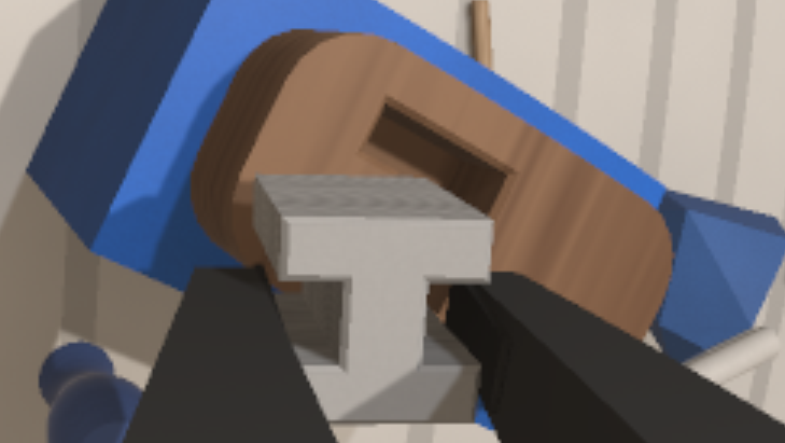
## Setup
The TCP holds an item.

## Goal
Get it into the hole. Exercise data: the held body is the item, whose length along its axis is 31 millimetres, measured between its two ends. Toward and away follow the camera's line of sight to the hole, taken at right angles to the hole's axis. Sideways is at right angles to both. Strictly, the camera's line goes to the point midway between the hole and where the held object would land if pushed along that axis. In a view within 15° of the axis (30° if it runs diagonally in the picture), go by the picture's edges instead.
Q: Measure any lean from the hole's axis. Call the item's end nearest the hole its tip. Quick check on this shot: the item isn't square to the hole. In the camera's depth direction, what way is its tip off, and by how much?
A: Away from the camera, 12°
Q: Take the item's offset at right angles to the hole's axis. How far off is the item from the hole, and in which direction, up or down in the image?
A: 10.4 mm down
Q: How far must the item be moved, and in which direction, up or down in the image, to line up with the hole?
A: 10.4 mm up
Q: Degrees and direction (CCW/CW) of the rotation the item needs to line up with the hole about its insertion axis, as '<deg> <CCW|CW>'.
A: 26 CW
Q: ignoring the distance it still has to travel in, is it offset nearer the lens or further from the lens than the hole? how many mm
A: nearer the lens, 12.8 mm
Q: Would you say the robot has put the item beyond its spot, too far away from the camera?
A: No
